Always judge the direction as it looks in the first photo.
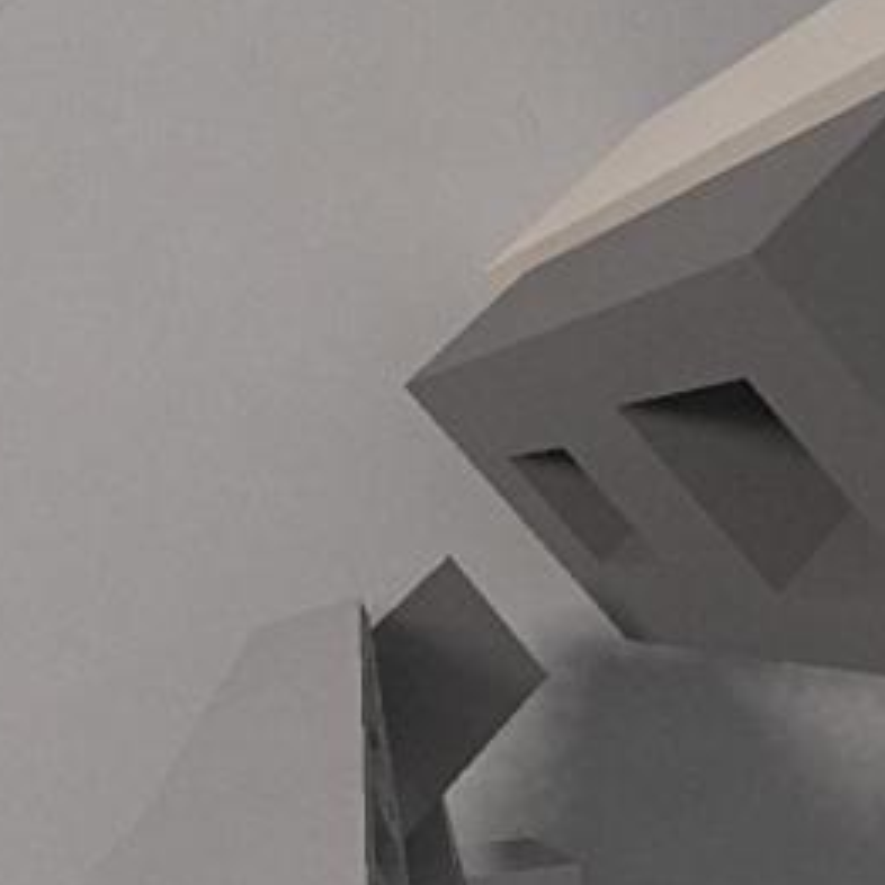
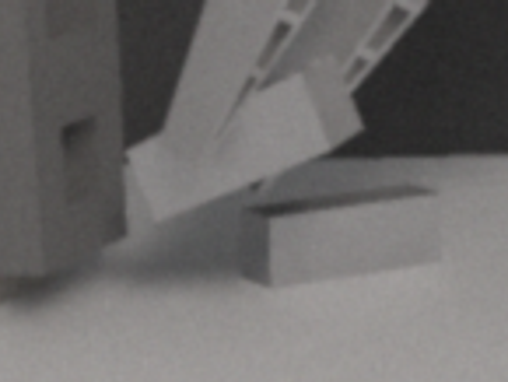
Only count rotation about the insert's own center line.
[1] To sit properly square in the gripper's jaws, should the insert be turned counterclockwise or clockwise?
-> clockwise
